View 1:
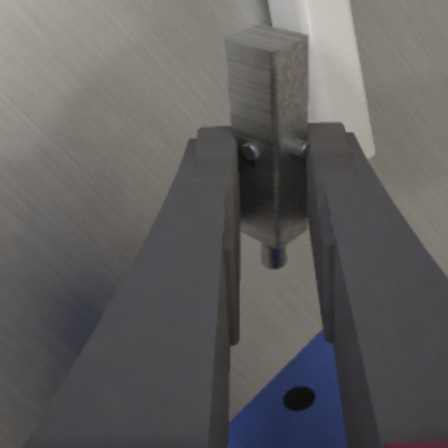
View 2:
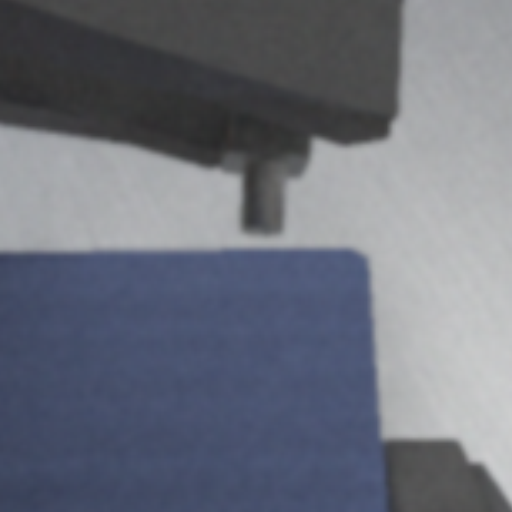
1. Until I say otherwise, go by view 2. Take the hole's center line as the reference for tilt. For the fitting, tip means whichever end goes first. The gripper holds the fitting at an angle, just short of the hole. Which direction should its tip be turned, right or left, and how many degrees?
Right, 5.6 degrees
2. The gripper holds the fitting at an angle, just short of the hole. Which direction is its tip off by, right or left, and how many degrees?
Left, 5.6 degrees
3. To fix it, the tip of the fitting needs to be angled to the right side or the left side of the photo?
It needs to be angled to the right side.
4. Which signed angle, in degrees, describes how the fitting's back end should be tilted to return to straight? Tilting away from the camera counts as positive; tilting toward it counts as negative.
+8.0°
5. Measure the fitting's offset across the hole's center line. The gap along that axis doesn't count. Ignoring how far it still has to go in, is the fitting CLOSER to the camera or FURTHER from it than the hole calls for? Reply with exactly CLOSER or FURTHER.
FURTHER
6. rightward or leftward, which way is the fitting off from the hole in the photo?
rightward
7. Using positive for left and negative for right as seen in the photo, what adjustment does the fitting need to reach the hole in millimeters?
+11.2 mm
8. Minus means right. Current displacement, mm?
-11.2 mm
